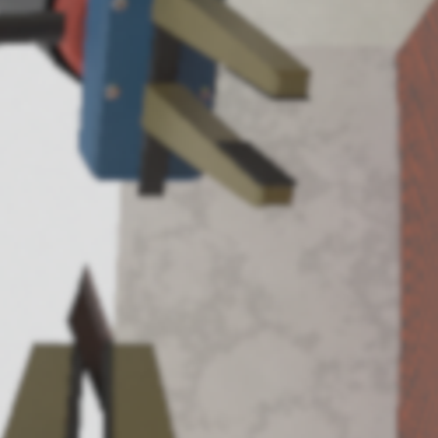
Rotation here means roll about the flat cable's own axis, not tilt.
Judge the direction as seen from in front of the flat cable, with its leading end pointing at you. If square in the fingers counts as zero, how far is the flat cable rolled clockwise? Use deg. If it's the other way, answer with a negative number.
18

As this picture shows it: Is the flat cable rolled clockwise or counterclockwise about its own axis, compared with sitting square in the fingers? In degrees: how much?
18 degrees counterclockwise

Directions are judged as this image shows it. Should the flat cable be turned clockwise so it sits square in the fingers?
Yes

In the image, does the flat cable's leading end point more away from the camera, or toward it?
Away

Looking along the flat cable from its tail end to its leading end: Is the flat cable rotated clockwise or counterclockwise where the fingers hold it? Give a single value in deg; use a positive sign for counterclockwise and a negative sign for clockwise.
18
